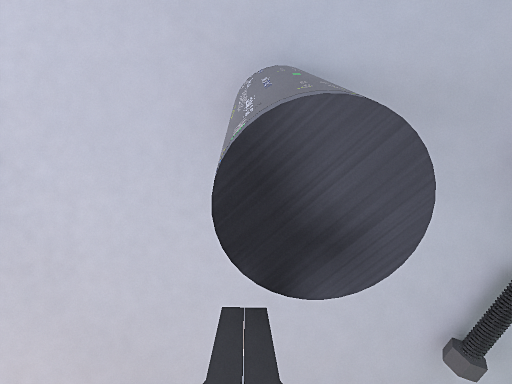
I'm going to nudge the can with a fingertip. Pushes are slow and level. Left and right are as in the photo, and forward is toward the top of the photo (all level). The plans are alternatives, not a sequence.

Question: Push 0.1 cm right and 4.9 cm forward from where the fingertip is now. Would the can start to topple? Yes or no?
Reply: Yes

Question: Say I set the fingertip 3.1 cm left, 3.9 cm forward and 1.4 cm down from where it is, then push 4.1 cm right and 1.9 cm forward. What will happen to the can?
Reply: It starts to tip over.

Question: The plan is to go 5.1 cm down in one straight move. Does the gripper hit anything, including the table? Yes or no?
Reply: No
